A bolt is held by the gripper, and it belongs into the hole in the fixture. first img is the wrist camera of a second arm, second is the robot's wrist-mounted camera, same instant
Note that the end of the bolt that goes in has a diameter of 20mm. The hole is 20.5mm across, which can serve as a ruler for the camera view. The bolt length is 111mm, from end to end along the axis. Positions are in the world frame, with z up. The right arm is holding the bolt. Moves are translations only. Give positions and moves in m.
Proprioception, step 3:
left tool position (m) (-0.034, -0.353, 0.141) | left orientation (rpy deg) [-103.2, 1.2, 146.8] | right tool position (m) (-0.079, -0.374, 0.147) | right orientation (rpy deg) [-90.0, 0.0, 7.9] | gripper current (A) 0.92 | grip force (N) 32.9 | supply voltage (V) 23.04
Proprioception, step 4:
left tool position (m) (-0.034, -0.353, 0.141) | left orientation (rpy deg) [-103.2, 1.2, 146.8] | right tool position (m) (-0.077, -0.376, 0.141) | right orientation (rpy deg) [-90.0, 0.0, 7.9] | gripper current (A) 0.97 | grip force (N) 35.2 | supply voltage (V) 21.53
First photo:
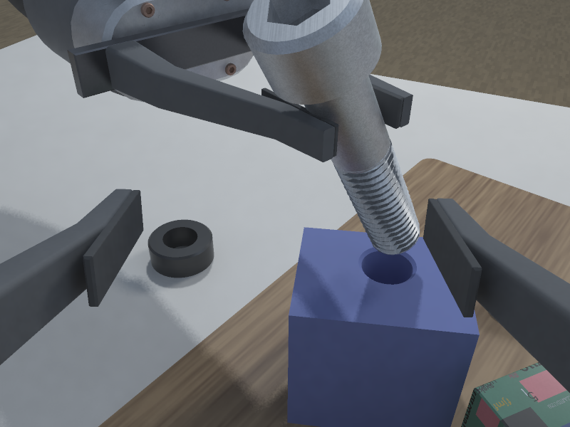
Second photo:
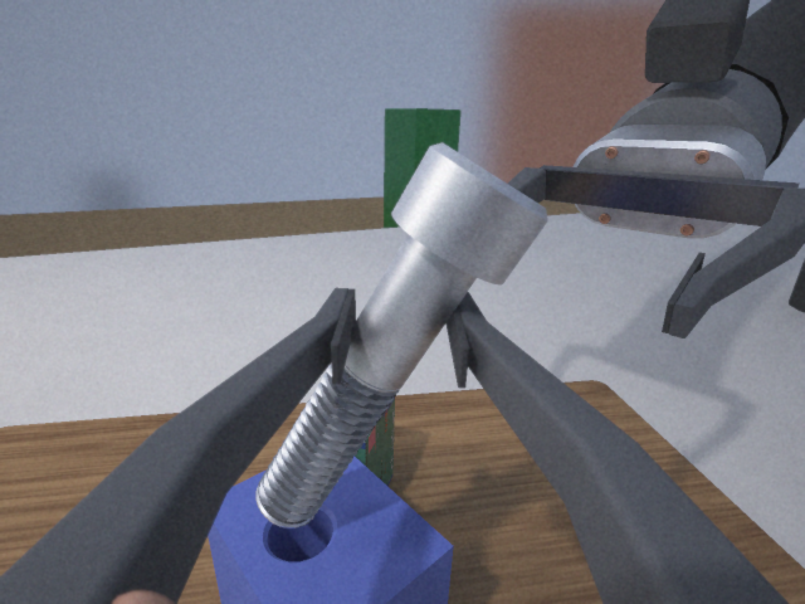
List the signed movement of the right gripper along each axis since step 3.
(0.002, -0.002, -0.006)
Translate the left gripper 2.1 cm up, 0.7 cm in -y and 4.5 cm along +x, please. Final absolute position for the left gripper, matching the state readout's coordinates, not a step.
(0.011, -0.360, 0.162)
